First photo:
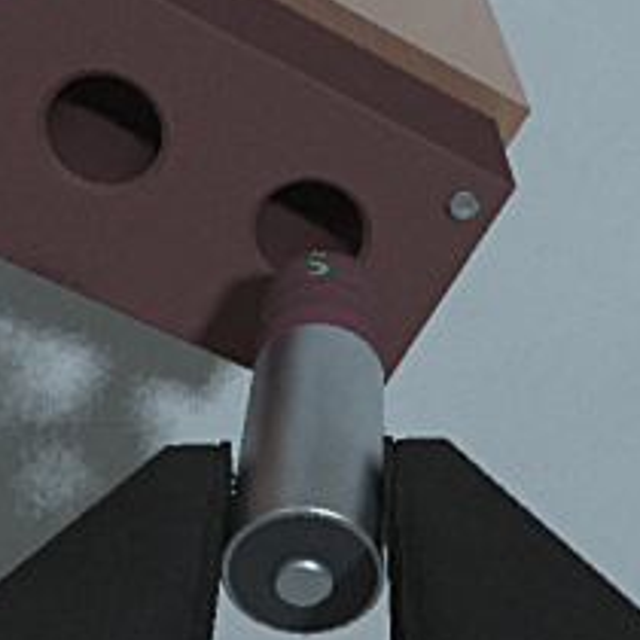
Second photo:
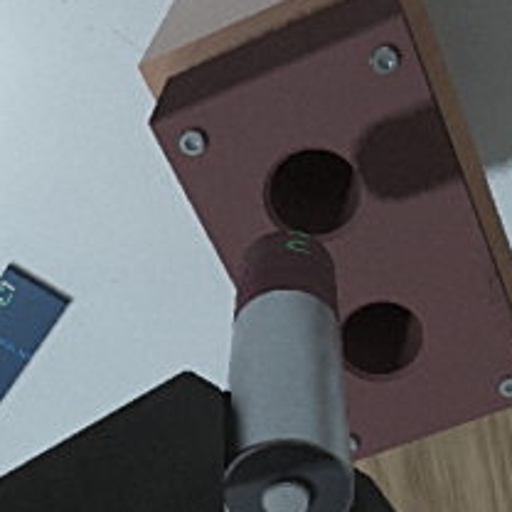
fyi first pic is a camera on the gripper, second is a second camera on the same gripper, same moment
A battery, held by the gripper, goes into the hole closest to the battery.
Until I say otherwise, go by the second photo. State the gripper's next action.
Move the battery 4.4 mm right and 1.5 mm to the near side. Then push it straight in.
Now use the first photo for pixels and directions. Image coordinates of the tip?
(324, 302)
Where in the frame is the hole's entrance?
(309, 235)
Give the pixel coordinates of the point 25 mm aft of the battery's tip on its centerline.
(315, 416)
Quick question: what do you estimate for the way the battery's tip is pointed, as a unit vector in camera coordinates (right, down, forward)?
[0.00, -0.51, 0.86]
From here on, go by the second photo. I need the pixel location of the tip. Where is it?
(286, 273)
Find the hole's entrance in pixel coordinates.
(315, 195)
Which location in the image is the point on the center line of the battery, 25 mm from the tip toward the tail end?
(286, 365)
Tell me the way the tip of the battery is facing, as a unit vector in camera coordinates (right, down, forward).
[-0.04, -0.54, 0.84]
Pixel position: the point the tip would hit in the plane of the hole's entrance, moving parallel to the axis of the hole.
(289, 203)
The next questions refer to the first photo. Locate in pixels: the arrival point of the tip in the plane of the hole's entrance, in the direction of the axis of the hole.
(327, 210)
